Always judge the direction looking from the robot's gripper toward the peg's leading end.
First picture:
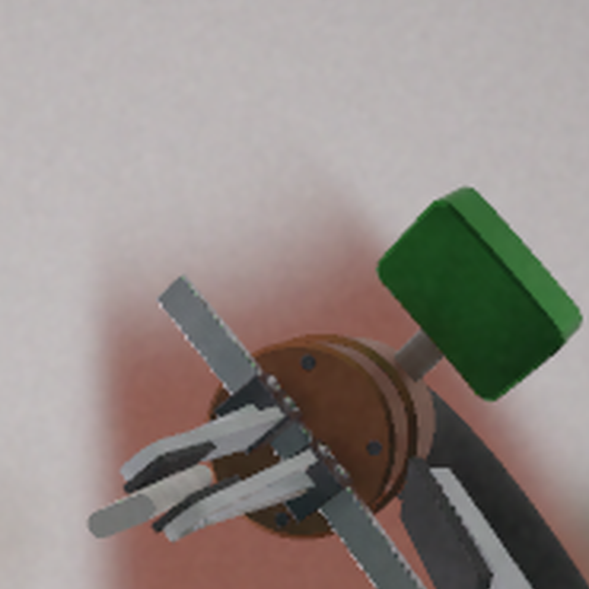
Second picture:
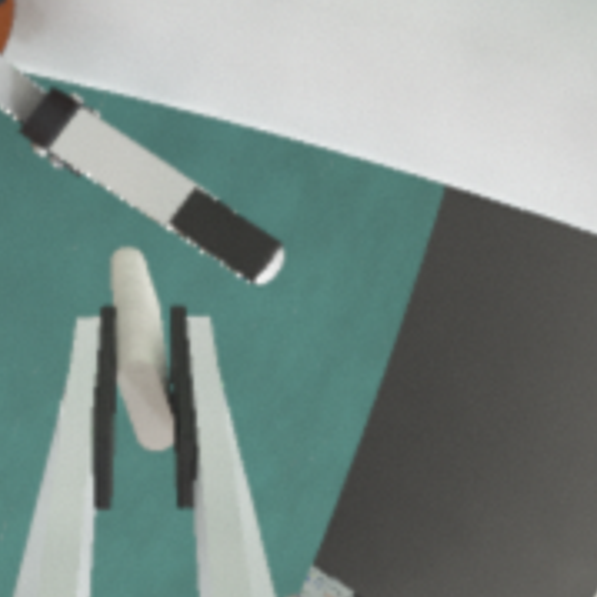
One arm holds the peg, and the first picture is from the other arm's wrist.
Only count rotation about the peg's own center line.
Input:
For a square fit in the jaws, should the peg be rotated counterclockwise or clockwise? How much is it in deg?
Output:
clockwise, 15.5°
